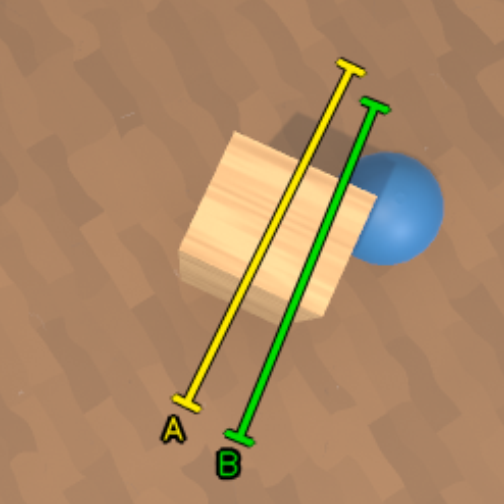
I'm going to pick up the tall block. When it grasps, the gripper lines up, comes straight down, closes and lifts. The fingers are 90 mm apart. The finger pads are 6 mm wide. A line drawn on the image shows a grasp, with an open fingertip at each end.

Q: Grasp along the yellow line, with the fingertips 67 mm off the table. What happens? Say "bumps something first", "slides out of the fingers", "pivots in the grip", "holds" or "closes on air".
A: holds
